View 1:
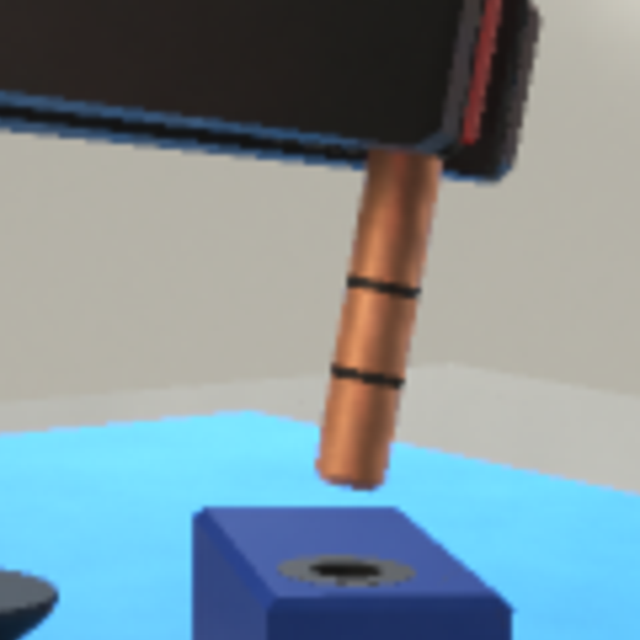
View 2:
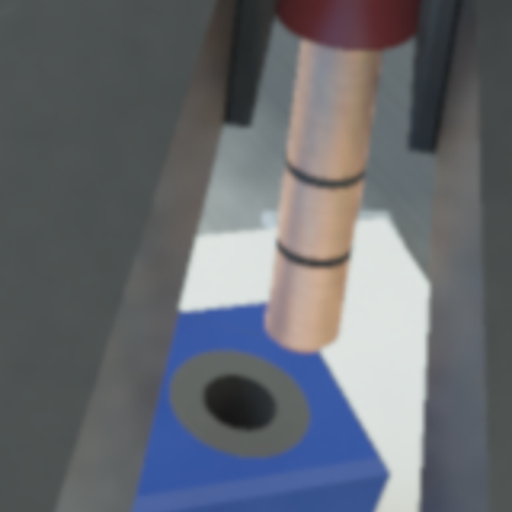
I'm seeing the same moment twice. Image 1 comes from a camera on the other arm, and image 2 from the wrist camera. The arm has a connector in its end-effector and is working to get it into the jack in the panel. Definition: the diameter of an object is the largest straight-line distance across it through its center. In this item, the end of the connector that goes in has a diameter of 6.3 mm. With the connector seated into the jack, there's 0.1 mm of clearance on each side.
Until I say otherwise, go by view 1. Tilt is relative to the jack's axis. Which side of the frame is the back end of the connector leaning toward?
Right

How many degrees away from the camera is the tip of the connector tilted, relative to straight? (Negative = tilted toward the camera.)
-6°

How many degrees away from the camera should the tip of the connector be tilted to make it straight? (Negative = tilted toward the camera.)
6°

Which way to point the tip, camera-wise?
Away from the camera.

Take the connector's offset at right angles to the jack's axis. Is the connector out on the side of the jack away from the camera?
No

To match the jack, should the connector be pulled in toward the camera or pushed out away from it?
Pushed out
